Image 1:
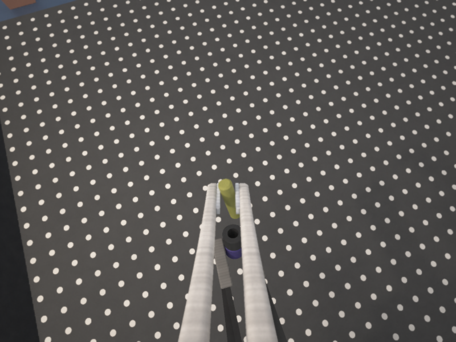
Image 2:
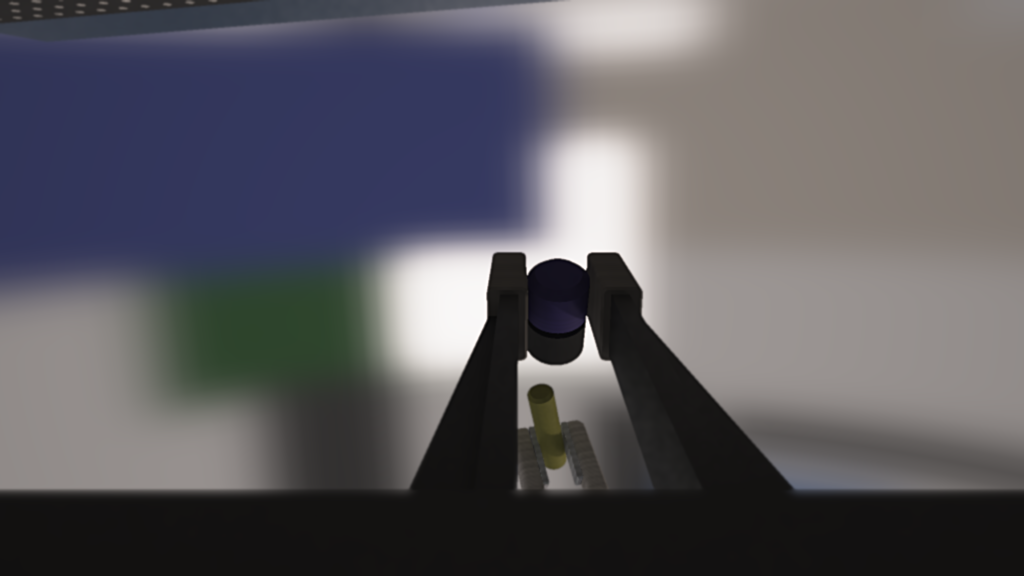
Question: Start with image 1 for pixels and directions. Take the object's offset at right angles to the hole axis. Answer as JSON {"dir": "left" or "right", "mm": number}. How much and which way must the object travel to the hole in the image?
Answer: {"dir": "left", "mm": 3.2}
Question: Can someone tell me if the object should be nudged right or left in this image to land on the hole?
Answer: It should be nudged left.
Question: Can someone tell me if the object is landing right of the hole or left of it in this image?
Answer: It's landing right of it.
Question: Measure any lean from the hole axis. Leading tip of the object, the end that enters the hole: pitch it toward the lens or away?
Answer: Toward the lens
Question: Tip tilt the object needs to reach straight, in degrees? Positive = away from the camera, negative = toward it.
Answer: -6°
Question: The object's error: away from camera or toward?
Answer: Away from the camera.
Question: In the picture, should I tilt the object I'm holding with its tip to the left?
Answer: Yes
